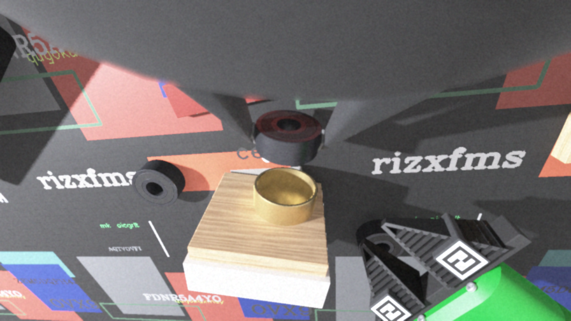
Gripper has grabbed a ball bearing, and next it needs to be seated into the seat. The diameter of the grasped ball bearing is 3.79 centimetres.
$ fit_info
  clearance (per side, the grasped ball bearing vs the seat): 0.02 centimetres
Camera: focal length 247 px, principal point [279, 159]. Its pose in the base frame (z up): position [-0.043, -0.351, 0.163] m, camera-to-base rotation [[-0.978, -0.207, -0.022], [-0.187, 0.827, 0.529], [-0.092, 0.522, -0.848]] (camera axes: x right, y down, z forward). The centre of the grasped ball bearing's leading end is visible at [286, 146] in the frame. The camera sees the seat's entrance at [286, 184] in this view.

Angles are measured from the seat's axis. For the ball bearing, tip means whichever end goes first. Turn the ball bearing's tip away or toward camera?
toward
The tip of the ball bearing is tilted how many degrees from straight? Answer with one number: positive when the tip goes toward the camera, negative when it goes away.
-5.3°
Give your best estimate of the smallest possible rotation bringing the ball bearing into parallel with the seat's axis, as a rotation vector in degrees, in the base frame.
[5, 1, 0]
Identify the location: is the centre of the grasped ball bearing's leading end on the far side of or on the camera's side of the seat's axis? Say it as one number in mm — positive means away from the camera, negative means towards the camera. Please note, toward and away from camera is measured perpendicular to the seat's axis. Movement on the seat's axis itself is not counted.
0.1
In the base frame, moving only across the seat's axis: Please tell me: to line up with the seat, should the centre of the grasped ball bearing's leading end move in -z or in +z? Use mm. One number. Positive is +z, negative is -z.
0.1
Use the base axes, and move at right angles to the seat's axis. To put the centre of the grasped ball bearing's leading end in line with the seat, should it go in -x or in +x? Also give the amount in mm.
2.4 mm -x
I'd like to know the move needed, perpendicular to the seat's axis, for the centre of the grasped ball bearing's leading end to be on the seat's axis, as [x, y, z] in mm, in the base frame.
[-2.4, -0.3, 0.1]
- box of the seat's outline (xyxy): [257, 168, 314, 204]
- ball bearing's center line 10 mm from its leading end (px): [288, 132]
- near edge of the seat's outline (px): [284, 203]
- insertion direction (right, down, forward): [-0.08, 0.85, 0.53]
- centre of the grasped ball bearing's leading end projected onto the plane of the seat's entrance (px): [282, 184]
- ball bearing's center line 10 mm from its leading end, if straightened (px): [288, 131]
